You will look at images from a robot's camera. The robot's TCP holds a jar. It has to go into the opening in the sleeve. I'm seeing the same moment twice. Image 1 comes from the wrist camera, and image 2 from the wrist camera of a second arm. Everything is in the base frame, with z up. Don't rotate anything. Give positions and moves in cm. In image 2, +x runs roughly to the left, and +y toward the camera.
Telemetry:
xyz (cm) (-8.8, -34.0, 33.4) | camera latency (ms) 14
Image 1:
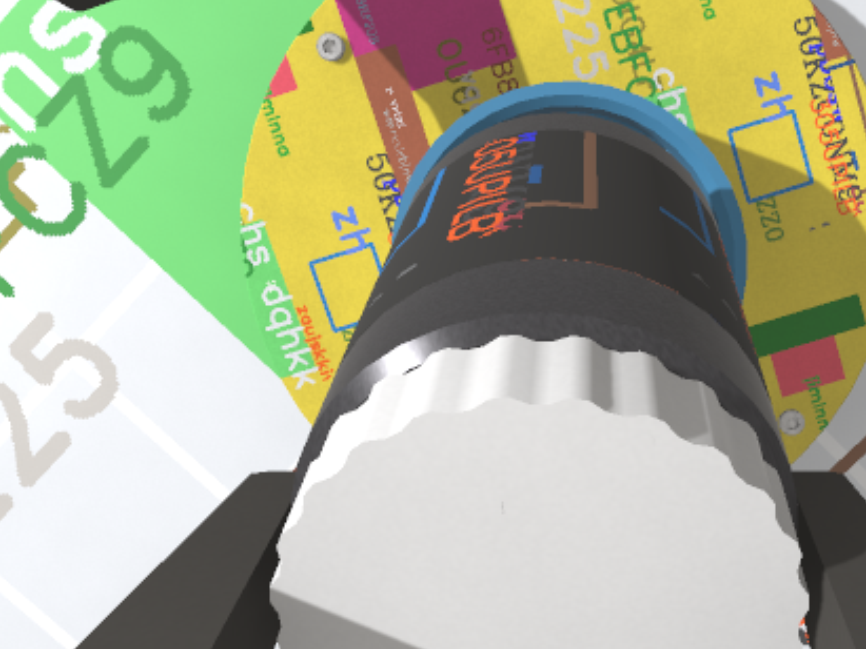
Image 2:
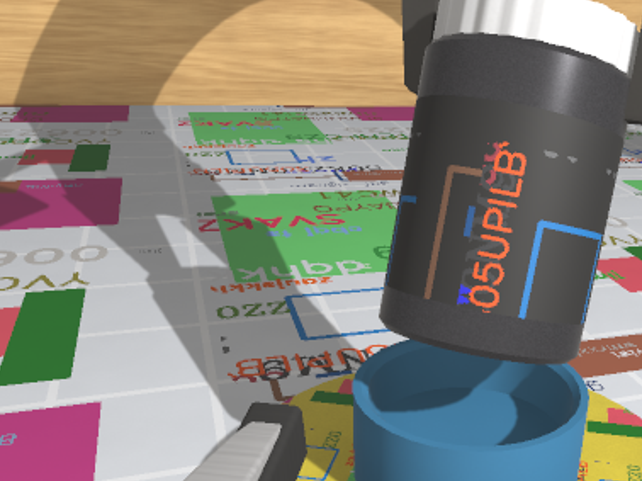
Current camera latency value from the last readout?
14 ms

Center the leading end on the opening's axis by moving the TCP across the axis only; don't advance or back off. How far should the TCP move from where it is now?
(0.1, -0.1, 0.0)
